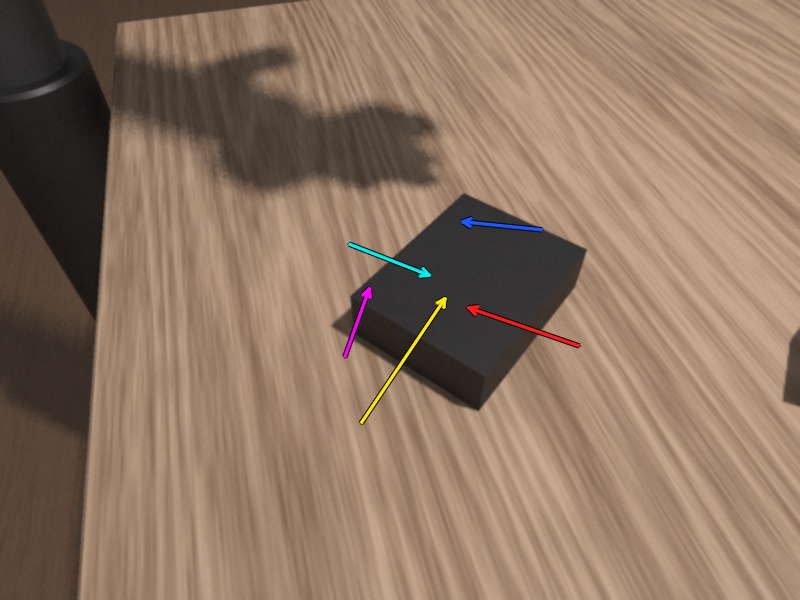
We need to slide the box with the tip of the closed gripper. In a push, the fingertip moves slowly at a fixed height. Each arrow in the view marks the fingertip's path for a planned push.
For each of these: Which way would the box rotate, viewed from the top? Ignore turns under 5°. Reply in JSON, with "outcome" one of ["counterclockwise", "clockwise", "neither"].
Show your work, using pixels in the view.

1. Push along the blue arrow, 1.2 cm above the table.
Center of mass: (470, 291)
Path: (541, 229) to (462, 221)
Looking along the push, its line passes 5.1 cm right of the center of mass.
Pushing on the right turns it counterclockwise.
Answer: {"outcome": "counterclockwise"}
